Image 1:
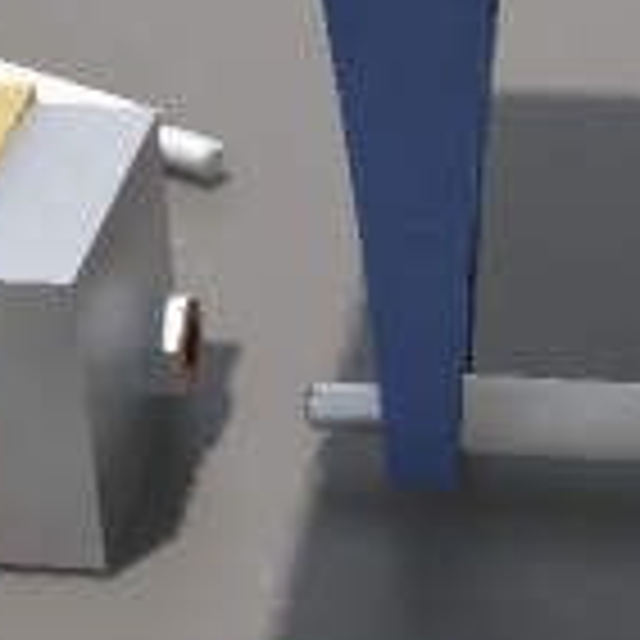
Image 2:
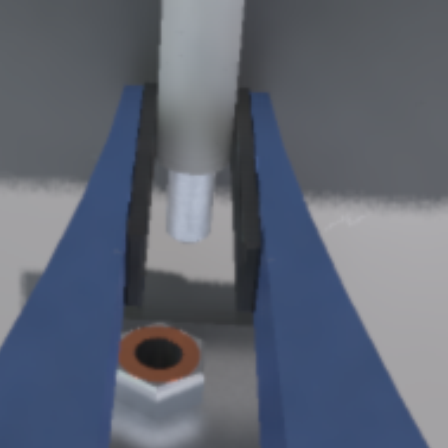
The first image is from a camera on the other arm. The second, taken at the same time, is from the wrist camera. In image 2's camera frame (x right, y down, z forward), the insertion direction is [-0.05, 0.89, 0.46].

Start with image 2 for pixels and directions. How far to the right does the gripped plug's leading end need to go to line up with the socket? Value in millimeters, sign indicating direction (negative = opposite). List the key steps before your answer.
Tip at (187, 234), socket at (158, 353)
Gap along the axis ≈ 13.7 mm
Pushed straight in, it lands at (181, 324)
Its miss has a component of 21.3 px to the right
Scale that way ≈ 8.04 px/mm
Offset = 21.3 / 8.04 = 2.6 mm
Final answer: -2.6

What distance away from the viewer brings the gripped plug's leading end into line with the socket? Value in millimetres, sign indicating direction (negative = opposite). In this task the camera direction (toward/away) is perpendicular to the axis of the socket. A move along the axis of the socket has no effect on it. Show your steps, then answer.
Image 2: tip at (187, 234), socket at (158, 353)
Image 1: tip at (308, 404), socket at (191, 344)
Let g be the gap along the axis, d the offset away from image 2's camera, and s the offset to the right in image 2
s ≈ 2.7 mm
In image 2 it looks 14.2 mm out along the axis: 0.76 g + 0.65 d - 0.01 s = 14.2
In image 1 it looks 6.3 mm across the axis (down is positive): 0.81 d + 0.59 s = 6.3
Solving: g = 13.7 mm, d = 5.8 mm
Final answer: -5.8
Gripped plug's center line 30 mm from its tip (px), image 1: (568, 418)
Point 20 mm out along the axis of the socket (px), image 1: (364, 352)
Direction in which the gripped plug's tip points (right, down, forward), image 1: [-1.00, -0.04, 0.06]
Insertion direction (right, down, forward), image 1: [-1.00, -0.04, 0.06]
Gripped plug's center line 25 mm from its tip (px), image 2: (200, 45)
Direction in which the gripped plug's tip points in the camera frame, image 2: [-0.05, 0.89, 0.46]
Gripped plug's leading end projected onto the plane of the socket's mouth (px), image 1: (190, 398)

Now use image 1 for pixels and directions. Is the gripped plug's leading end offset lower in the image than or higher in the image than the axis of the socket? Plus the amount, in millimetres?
Lower, 6.3 mm
